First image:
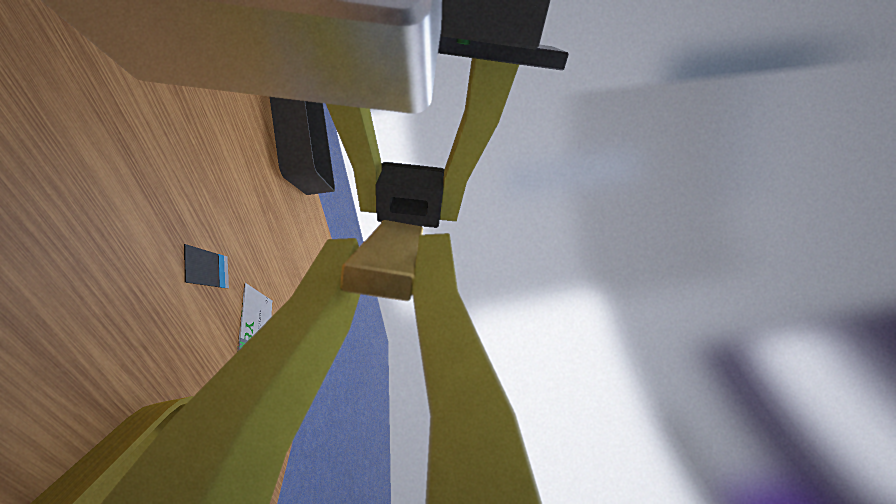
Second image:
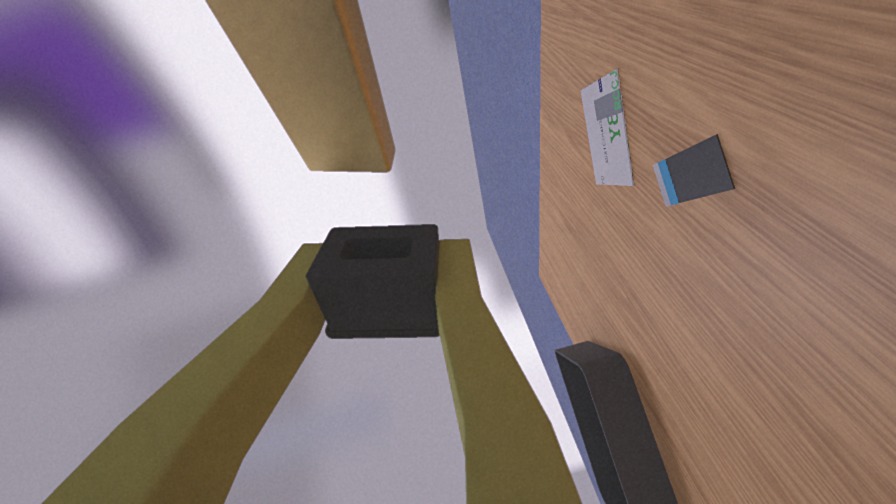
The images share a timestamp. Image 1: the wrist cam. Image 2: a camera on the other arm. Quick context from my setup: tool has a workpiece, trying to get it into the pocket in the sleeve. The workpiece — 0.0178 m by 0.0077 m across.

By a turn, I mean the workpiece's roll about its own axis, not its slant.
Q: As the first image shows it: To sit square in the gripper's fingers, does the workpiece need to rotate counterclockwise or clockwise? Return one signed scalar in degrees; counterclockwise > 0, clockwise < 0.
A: 14
